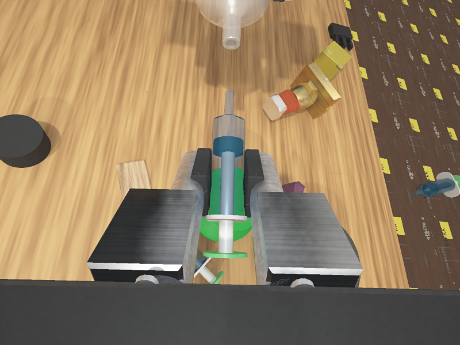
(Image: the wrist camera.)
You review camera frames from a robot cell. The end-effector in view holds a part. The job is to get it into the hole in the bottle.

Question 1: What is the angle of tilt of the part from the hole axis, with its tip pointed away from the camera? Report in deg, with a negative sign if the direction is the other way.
0
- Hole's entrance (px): x=231, y=43
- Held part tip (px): x=229, y=92
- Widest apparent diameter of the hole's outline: 11 px
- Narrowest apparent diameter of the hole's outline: 8 px
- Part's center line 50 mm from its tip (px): x=227, y=191
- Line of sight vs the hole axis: 50°
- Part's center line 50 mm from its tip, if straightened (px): x=227, y=191
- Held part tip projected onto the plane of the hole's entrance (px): x=231, y=43
